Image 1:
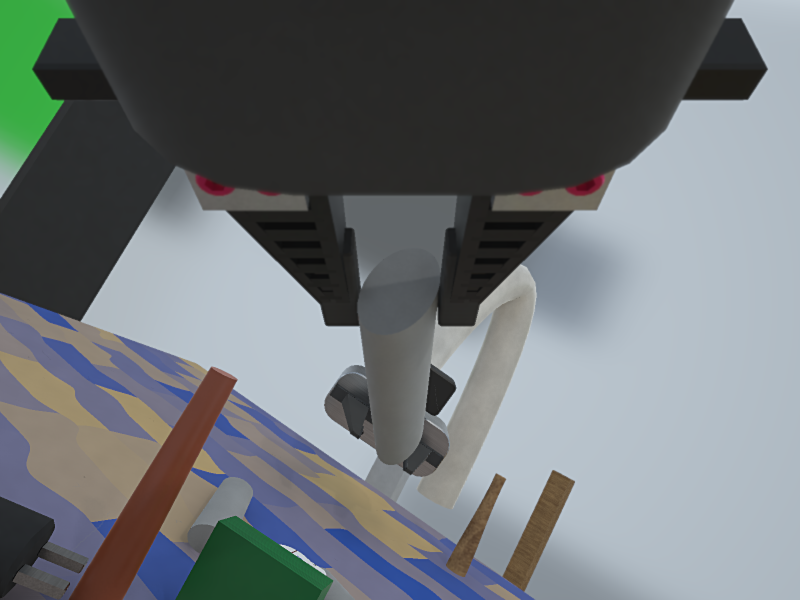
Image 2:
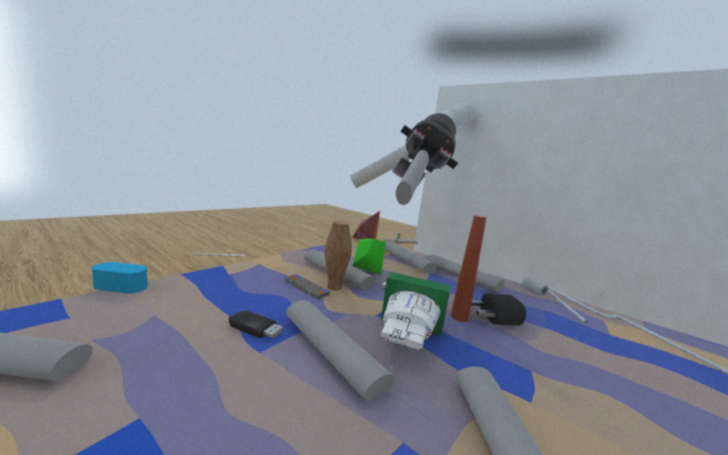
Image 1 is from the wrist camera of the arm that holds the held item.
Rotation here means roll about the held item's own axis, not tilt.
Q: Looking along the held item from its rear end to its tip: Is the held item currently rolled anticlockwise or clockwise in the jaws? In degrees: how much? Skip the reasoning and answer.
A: 30 degrees clockwise
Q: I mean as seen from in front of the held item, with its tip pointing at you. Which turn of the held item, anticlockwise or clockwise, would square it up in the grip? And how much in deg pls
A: 30 degrees clockwise
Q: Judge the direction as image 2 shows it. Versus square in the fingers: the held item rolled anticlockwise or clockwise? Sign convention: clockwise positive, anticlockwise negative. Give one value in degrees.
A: -30
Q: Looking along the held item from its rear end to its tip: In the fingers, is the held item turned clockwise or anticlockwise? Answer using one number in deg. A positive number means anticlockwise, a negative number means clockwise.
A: -30
